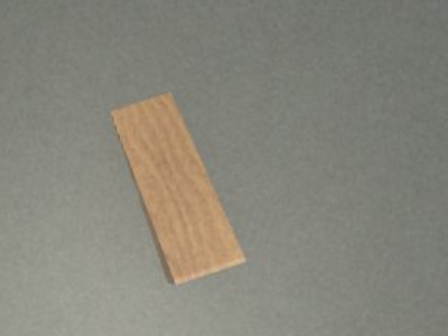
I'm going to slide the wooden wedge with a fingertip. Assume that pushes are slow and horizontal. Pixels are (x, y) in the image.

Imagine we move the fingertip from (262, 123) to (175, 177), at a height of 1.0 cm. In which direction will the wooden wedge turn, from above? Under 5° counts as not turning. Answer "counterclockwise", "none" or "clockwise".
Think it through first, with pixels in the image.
In the image, it goes mostly left.
The center of mass is at (179, 207).
The push's line passes above the center of mass.
Pushing left, above the center of mass, turns it counterclockwise.
Answer: counterclockwise
